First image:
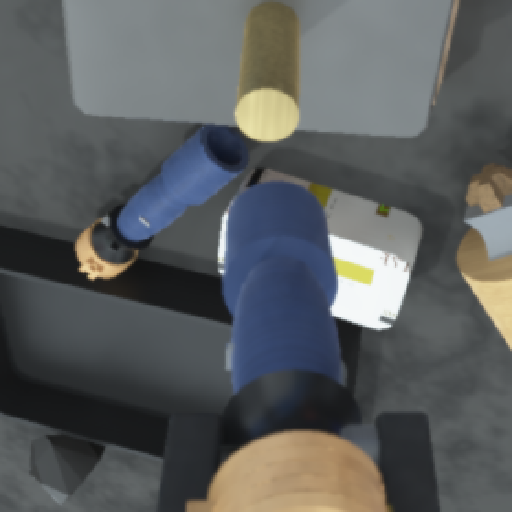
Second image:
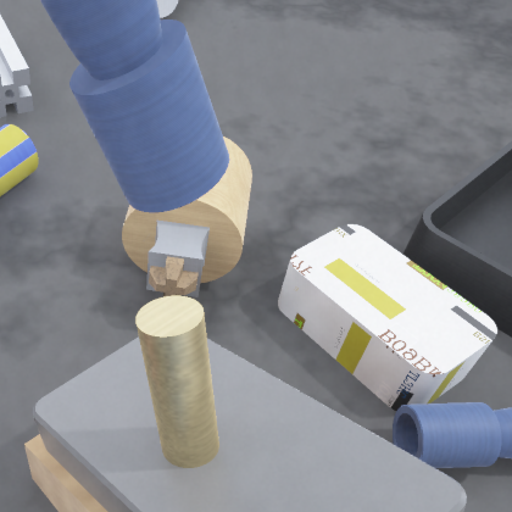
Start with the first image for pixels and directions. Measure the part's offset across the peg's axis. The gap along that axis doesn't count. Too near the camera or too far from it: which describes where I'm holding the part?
Too far from it.

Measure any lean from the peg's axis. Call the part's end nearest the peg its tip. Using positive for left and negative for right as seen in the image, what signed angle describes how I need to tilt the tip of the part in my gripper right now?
-3°

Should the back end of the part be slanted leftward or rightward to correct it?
It should be slanted leftward.

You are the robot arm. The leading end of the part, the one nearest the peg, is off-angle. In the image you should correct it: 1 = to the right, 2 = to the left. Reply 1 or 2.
1

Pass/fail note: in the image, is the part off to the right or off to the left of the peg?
Off to the right

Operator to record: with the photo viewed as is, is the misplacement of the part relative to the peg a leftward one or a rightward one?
Rightward

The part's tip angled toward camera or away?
away

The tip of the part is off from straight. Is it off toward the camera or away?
away
